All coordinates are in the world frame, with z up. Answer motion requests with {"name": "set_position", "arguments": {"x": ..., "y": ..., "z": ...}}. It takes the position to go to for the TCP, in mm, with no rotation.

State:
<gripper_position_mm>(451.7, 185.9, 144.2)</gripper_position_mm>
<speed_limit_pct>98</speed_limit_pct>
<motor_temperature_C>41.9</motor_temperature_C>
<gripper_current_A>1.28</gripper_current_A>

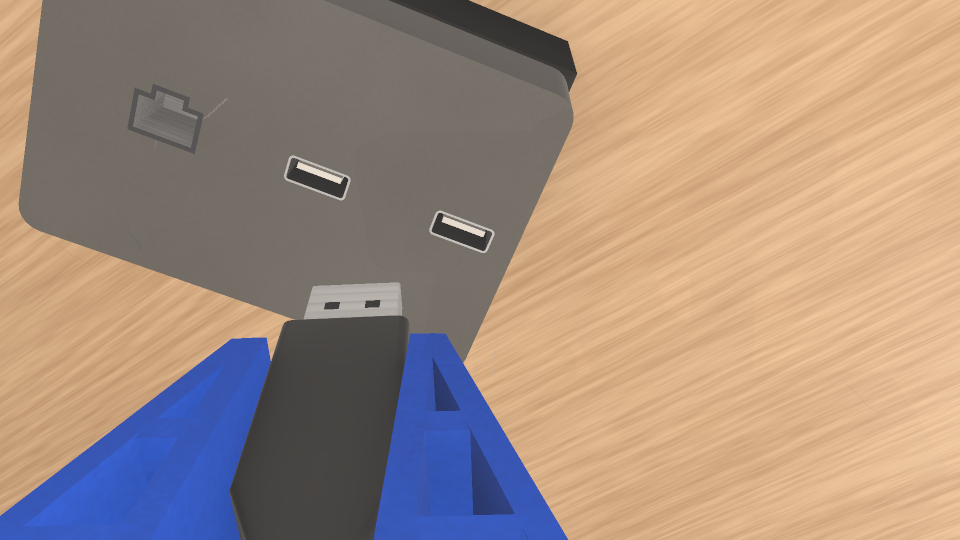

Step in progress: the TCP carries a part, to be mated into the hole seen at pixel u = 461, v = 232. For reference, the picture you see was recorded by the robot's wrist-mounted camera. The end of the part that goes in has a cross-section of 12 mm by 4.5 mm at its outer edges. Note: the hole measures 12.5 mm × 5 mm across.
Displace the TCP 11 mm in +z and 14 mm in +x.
{"name": "set_position", "arguments": {"x": 465.7, "y": 185.9, "z": 155.2}}
